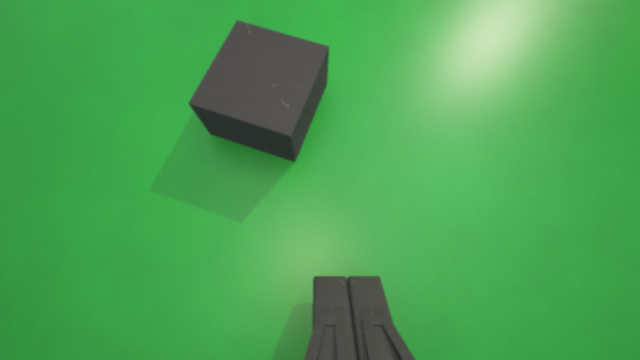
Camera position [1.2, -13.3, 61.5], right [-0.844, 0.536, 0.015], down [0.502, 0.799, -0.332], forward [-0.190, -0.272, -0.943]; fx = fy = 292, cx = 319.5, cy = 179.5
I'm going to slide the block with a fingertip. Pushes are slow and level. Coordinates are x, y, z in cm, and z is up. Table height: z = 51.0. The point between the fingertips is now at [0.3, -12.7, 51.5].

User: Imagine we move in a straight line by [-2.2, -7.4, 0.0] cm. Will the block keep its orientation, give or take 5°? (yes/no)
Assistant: no
